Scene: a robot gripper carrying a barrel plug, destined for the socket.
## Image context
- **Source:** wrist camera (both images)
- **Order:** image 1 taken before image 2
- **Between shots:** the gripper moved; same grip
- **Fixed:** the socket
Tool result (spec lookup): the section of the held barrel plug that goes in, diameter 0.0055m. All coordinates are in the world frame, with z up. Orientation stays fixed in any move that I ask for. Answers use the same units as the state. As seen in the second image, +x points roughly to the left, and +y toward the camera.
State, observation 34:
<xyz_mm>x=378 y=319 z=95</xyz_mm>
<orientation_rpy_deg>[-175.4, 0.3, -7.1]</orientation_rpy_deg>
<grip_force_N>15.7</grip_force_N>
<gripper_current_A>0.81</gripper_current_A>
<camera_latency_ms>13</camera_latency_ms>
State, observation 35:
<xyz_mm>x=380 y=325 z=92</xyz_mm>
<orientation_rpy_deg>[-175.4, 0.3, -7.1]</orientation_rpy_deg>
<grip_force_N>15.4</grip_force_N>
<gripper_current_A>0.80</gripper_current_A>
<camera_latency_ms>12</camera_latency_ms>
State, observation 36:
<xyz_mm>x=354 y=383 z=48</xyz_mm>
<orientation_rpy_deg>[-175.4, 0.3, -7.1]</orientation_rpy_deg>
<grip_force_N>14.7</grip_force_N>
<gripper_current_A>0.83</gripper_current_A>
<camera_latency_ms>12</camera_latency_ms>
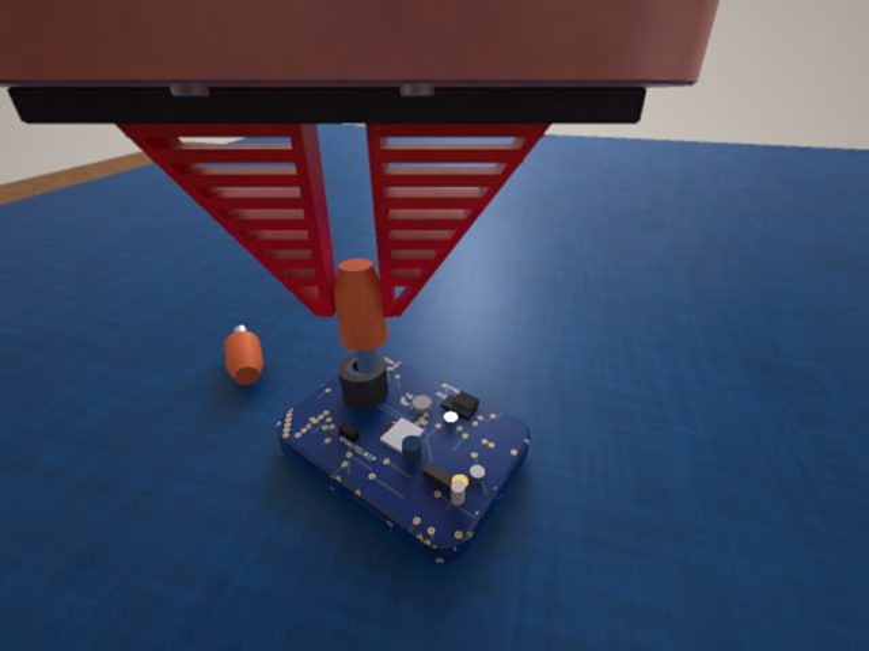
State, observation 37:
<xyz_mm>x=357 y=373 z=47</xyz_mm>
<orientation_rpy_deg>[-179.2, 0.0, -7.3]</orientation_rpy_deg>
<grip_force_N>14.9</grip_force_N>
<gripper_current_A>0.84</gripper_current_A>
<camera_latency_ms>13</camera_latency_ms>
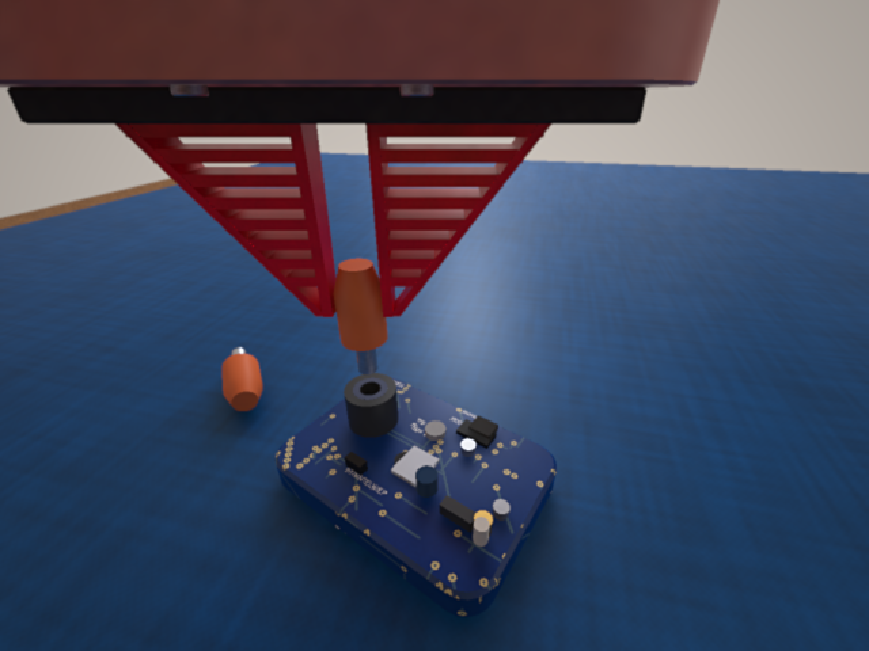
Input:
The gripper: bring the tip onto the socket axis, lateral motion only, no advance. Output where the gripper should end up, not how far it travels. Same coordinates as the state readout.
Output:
x=357 y=373 z=47
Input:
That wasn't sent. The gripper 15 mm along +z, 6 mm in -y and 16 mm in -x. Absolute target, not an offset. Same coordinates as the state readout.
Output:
x=341 y=367 z=62
